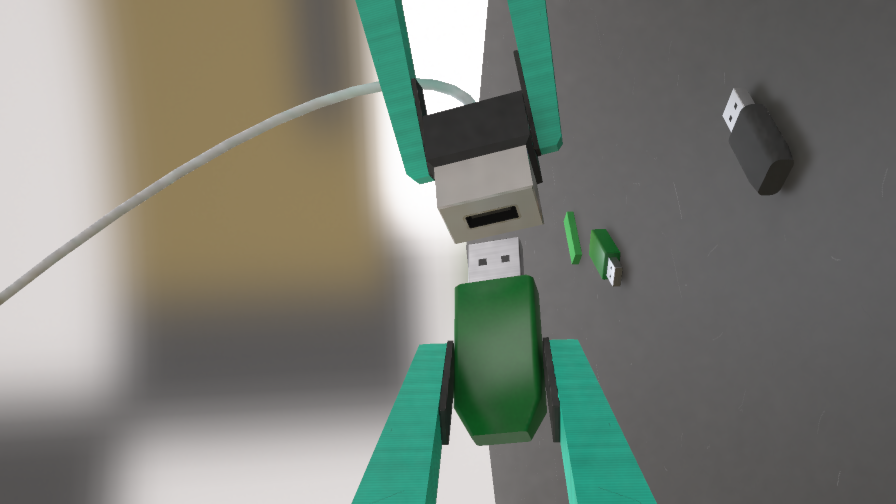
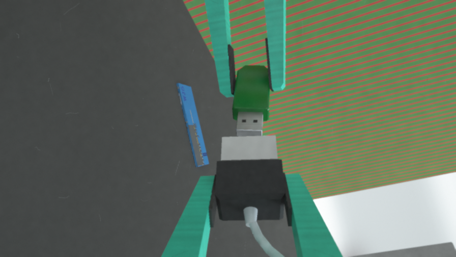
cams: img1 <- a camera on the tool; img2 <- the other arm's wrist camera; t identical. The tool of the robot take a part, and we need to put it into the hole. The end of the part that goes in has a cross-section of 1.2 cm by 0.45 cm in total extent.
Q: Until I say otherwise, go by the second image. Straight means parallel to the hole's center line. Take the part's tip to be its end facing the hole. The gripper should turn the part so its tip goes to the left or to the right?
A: So the tip goes to the right.
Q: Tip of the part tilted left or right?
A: Left
